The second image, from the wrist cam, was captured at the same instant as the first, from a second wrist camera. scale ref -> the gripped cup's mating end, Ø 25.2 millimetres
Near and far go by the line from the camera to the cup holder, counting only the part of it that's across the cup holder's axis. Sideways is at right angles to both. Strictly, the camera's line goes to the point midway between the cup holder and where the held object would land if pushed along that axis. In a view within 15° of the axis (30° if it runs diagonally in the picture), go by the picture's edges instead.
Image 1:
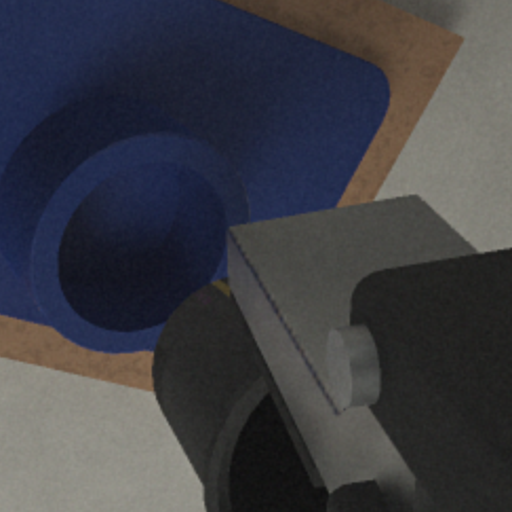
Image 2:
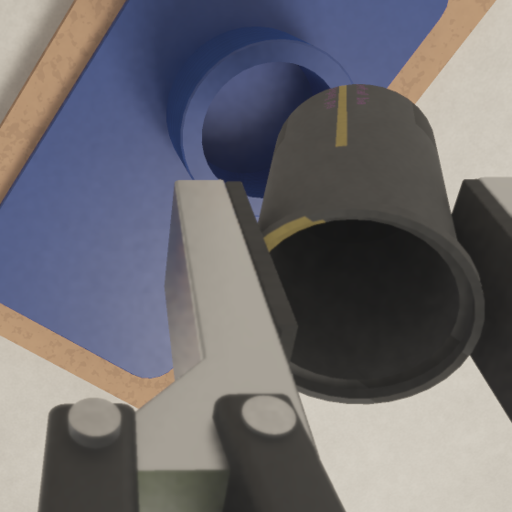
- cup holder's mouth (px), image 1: (143, 250)
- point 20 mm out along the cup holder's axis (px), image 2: (300, 159)
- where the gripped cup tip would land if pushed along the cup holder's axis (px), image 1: (162, 281)
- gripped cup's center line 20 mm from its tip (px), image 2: (351, 215)
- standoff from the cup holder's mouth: 28 mm
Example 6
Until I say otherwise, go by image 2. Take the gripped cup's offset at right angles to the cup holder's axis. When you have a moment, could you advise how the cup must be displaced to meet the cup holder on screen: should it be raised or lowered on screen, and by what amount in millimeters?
Lowered, 3 mm
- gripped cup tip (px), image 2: (352, 156)
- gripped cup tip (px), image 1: (245, 366)
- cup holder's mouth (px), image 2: (271, 132)
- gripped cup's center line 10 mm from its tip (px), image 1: (265, 385)
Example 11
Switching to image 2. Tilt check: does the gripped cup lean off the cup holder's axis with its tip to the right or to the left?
right
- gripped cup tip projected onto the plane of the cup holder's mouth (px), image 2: (303, 118)
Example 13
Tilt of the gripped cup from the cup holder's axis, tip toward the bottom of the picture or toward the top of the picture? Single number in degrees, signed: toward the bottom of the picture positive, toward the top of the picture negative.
-11
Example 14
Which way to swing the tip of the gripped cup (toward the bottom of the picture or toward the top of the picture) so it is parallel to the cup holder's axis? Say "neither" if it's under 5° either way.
down
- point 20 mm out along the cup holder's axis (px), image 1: (199, 307)
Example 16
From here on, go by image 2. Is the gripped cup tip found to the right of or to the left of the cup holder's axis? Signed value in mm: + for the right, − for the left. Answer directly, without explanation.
6
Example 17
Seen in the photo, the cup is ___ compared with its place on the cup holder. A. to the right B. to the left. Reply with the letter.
A
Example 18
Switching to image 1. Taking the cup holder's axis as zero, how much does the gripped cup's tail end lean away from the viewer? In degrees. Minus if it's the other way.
-21
